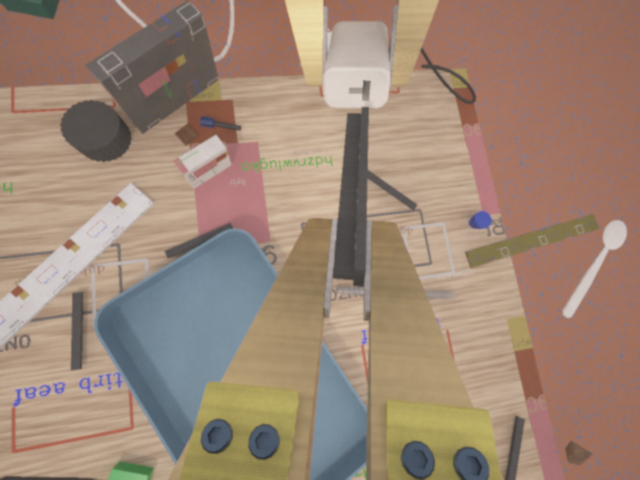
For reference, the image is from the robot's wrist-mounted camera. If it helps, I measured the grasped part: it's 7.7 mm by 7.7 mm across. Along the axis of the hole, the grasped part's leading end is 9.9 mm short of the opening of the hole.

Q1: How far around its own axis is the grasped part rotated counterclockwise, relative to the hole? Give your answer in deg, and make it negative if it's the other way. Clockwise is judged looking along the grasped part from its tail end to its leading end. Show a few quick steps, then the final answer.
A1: Across its leading end, its midline runs from (347,116) to (368,116)
Matched to the hole, that would run from (347,116) to (368,116)
So it's rolled about 0°
Answer: 0
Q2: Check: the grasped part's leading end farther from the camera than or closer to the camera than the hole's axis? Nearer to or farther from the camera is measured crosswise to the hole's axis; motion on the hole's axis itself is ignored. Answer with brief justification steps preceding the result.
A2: Leading end at (357,116), hole at (359,90)
Gap along the axis ≈ 9.9 mm
Pushed straight in, it lands at (358,101)
Its miss has a component of 10.7 px farther from the camera
Scale that way ≈ 2.54 px/mm
Offset = 10.7 / 2.54 = 4.2 mm
Answer: farther
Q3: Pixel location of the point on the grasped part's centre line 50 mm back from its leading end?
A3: (351,219)
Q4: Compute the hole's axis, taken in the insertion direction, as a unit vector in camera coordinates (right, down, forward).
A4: [0.10, -0.80, 0.59]
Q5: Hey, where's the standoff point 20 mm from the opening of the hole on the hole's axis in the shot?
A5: (357,121)
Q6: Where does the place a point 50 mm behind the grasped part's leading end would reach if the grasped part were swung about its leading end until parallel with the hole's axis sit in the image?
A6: (351,219)
